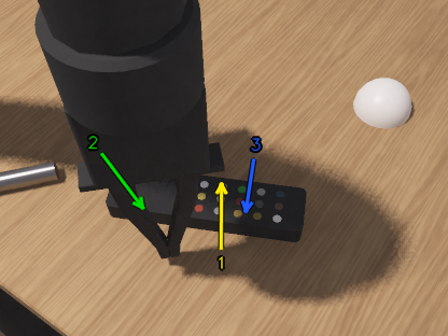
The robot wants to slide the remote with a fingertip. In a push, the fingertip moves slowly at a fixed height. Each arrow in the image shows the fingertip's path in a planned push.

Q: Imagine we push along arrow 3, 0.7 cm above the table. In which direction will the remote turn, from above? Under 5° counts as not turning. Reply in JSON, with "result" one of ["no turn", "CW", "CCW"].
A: {"result": "CW"}
